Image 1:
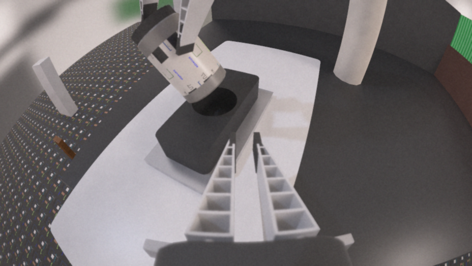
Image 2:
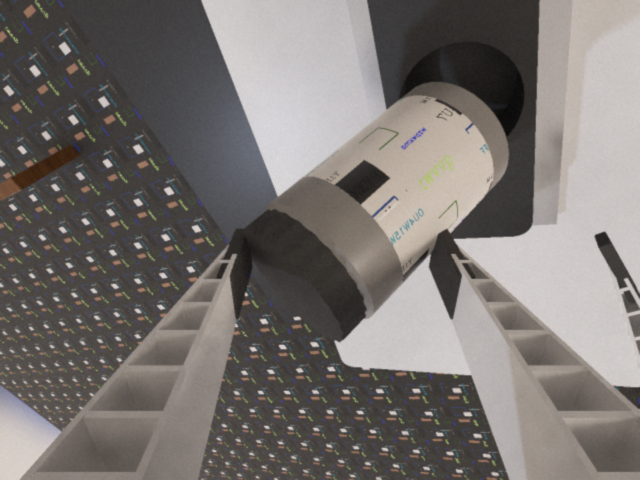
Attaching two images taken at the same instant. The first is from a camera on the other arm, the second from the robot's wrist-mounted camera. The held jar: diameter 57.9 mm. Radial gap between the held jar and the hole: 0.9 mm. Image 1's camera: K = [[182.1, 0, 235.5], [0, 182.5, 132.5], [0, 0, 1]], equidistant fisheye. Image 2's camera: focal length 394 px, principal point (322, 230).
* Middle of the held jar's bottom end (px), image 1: (207, 86)
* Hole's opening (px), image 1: (214, 100)
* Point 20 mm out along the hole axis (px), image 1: (212, 87)
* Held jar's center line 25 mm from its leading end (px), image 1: (193, 71)
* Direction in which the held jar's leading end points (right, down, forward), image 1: [0.56, 0.63, 0.54]
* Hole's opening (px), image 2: (458, 105)
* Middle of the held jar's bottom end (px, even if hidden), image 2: (450, 138)
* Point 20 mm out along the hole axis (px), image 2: (457, 120)
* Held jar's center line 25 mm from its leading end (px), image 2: (418, 169)
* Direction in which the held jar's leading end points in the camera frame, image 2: [0.70, -0.62, 0.36]
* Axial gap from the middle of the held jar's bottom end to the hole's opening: 24.7 mm
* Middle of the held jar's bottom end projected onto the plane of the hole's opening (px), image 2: (452, 119)
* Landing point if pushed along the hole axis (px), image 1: (209, 102)

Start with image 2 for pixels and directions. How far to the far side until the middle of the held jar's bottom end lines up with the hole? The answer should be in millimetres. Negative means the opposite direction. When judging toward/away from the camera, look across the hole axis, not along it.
-6.7

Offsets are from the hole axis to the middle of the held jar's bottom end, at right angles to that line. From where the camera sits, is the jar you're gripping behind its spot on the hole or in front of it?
Behind

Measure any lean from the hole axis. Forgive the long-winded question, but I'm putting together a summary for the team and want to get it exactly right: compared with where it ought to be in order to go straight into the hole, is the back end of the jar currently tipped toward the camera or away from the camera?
Away

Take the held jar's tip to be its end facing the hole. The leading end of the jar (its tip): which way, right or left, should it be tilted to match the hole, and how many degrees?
Left, 31.6°

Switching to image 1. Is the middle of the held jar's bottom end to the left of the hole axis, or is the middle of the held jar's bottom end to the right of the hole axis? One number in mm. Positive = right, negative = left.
-6.5

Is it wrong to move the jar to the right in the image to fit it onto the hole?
No
